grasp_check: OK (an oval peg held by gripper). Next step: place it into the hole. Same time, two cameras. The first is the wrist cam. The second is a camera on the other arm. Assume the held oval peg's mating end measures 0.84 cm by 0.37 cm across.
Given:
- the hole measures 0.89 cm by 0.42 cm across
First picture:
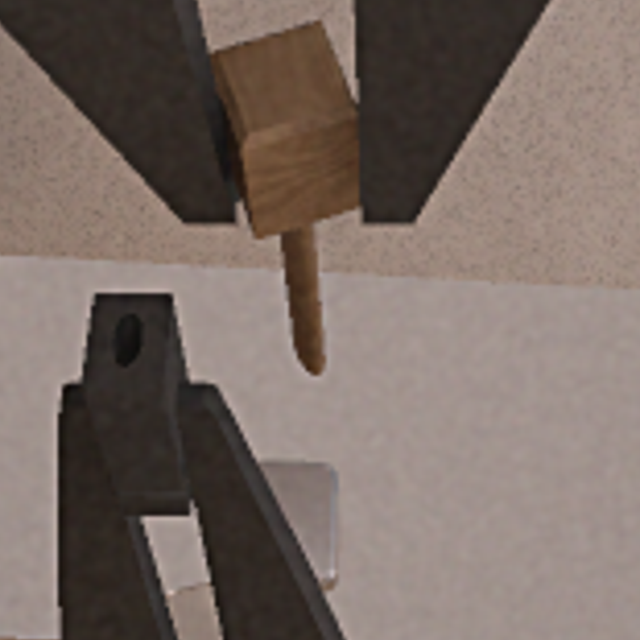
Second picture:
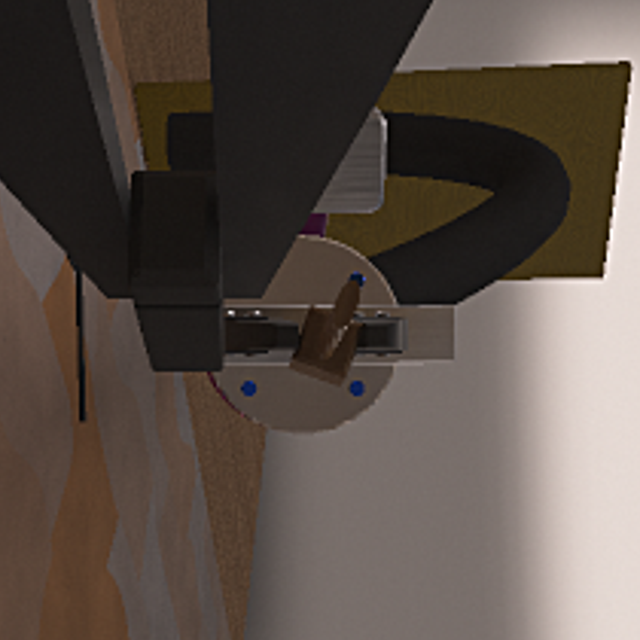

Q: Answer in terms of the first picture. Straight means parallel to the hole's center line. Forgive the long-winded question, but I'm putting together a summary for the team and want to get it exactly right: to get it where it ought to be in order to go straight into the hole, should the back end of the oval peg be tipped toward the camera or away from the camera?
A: Away
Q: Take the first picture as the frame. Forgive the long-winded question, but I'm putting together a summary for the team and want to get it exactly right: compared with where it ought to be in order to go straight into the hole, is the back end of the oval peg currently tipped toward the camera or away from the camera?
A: Toward
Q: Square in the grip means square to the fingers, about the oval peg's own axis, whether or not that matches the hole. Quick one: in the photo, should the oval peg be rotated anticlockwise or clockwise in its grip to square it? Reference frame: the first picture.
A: It should be rotated clockwise in its grip.
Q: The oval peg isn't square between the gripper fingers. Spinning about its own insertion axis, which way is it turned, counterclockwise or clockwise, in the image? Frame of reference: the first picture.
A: counterclockwise
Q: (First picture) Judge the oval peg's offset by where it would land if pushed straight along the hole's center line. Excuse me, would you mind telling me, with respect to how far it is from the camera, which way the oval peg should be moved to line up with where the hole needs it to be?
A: Farther from the camera
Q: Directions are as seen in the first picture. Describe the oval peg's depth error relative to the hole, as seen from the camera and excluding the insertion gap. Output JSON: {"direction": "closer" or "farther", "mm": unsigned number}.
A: {"direction": "closer", "mm": 10.1}
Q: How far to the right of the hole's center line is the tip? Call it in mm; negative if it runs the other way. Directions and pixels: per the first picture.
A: 23.8
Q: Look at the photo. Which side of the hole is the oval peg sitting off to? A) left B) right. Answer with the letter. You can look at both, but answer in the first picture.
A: B
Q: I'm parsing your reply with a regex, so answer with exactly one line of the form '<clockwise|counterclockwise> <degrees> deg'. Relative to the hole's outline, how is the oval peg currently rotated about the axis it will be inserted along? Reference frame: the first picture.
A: counterclockwise 19.9 deg
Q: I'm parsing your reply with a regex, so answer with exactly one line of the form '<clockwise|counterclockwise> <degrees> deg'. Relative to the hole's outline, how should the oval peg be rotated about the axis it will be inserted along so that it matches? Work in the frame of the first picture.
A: clockwise 19.9 deg
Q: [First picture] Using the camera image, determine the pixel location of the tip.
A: [308, 348]
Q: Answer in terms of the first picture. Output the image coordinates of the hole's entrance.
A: [127, 339]
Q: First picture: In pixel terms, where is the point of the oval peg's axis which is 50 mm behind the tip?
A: [289, 153]
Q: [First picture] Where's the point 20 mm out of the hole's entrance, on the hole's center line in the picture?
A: [105, 252]
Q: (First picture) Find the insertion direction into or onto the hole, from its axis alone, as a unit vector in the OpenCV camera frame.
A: [0.02, 0.61, 0.79]
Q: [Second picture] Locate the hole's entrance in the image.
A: [188, 322]
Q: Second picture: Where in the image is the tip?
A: [346, 304]
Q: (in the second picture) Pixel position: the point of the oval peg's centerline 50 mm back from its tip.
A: [326, 344]
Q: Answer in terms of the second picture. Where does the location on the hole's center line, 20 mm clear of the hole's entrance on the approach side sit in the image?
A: [193, 359]
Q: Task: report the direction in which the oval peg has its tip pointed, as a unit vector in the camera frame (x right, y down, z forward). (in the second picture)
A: [-0.01, -0.17, -0.99]
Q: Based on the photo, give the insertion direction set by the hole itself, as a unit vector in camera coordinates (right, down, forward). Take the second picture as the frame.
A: [0.00, -0.34, -0.94]
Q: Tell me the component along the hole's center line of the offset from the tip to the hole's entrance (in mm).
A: 5.6 mm
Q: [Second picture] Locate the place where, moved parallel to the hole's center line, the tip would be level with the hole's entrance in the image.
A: [349, 292]
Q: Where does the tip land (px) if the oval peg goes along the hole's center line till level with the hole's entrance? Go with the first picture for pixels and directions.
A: [310, 370]
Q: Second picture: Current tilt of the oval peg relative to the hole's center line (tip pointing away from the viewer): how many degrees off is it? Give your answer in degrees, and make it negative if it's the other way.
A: -9.9
